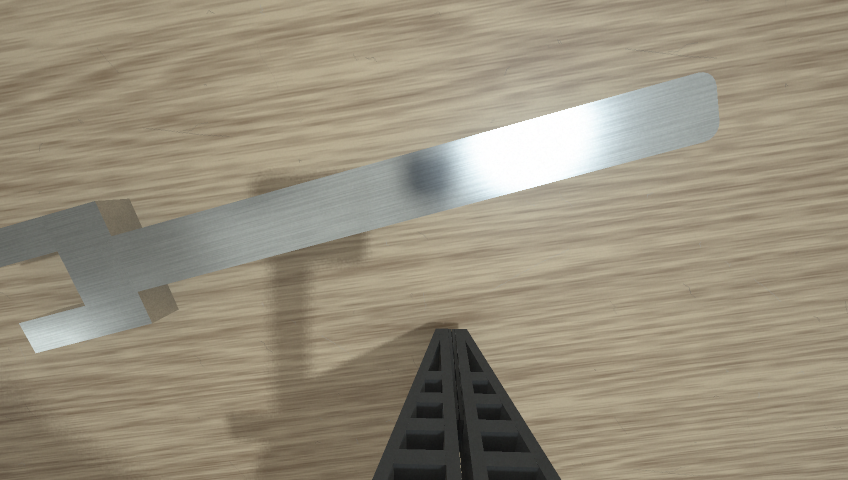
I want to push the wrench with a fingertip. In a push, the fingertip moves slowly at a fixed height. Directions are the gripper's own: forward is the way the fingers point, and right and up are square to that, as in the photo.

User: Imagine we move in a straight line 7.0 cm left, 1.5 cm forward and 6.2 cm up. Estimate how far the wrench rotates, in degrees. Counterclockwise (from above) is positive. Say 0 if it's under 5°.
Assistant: 0

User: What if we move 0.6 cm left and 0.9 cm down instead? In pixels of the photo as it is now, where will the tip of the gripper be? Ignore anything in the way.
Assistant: (435, 360)
